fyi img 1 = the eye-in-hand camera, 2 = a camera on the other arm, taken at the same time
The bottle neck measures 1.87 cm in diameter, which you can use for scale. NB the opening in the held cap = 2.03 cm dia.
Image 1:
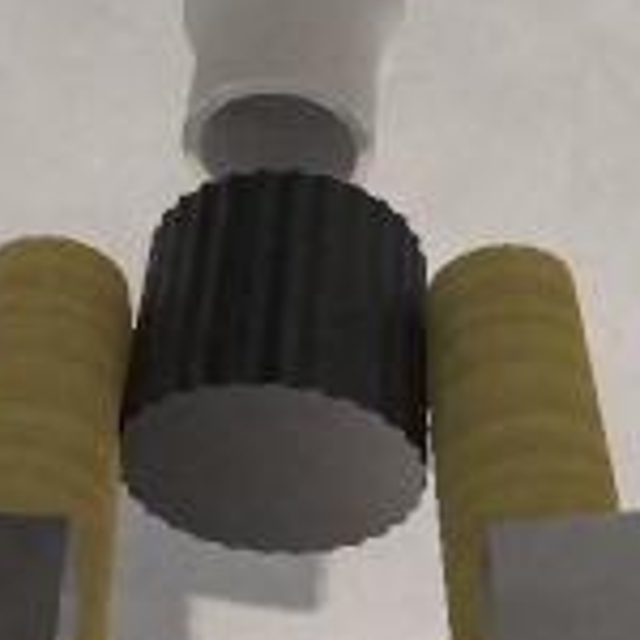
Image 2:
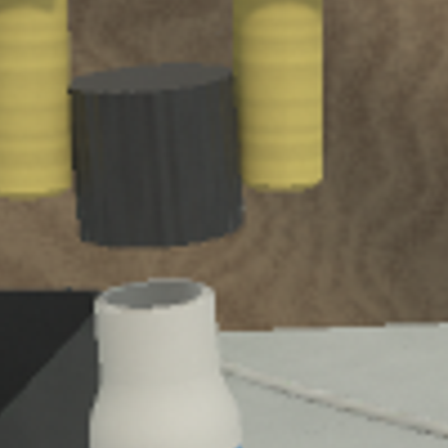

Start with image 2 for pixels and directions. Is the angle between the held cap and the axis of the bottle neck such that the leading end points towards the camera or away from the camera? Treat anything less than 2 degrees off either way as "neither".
neither
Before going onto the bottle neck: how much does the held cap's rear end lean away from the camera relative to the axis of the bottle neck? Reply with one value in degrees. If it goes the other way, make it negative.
0
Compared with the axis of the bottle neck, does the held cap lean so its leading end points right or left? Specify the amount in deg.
0 degrees
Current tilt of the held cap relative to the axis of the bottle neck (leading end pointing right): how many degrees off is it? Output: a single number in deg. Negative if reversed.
0
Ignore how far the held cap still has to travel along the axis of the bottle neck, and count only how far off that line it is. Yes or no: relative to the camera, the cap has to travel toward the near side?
No
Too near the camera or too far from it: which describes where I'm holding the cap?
Too near the camera.
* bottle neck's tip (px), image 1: (277, 152)
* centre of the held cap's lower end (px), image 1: (288, 266)
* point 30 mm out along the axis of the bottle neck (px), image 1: (251, 401)
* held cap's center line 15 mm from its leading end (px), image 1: (276, 395)
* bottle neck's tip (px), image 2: (153, 295)
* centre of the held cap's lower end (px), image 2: (162, 228)
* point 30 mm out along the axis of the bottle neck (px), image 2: (138, 106)
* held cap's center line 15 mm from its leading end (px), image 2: (154, 132)
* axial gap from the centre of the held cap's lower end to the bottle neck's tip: 11.3 mm
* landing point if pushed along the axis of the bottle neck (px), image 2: (168, 299)
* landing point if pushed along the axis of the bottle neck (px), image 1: (296, 181)
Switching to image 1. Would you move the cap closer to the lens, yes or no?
Yes
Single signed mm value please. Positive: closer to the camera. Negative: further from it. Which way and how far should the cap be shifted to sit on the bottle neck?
3.7
